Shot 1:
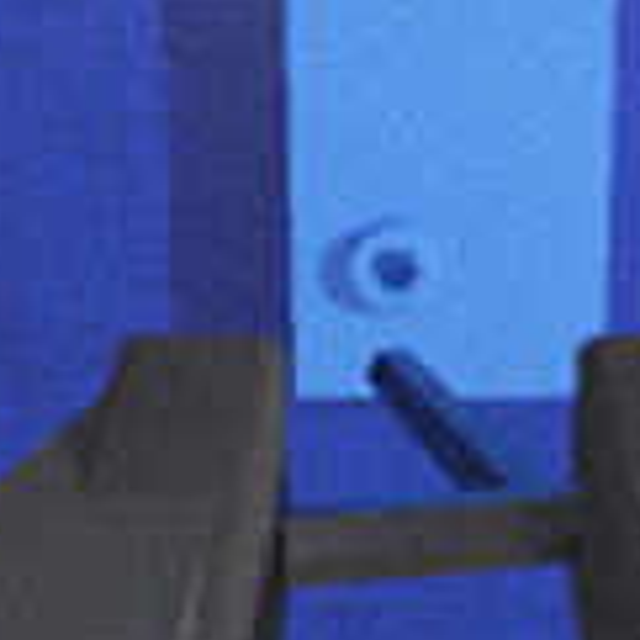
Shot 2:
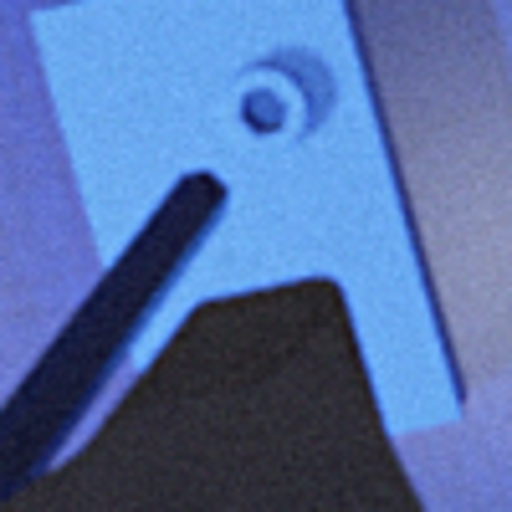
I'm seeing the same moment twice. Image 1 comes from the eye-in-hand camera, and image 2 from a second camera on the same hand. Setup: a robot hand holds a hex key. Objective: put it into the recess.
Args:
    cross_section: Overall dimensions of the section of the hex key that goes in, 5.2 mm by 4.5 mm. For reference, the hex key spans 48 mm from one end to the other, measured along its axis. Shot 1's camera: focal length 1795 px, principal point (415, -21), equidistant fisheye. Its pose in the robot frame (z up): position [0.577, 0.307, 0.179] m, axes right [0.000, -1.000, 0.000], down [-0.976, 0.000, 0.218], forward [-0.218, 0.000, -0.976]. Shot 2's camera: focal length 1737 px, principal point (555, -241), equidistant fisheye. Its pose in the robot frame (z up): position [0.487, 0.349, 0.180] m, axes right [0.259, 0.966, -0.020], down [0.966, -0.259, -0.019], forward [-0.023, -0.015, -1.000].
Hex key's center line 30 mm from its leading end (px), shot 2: (61, 387)
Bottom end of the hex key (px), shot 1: (392, 372)
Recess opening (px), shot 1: (393, 271)
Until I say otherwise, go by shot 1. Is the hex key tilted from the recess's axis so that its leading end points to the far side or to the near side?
Far side
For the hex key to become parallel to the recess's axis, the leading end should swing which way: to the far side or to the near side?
Near side
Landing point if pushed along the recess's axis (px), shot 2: (266, 129)
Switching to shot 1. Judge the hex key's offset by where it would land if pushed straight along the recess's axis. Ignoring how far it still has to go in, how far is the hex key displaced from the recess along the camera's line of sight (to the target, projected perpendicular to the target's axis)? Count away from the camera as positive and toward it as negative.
-1.8 mm
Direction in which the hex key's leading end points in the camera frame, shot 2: [0.17, -0.25, 0.95]
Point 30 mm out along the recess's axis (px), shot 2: (196, 176)
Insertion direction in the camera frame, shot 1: [0.00, -0.22, 0.98]
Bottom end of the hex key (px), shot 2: (205, 191)
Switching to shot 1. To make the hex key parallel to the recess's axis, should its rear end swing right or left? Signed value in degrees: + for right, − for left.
-11.8
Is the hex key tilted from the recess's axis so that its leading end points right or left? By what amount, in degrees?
Left, 11.8 deg
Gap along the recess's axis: 27.8 mm
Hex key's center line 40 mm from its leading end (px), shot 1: (515, 500)
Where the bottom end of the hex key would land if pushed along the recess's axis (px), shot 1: (395, 255)
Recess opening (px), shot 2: (263, 111)
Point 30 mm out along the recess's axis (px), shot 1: (389, 402)
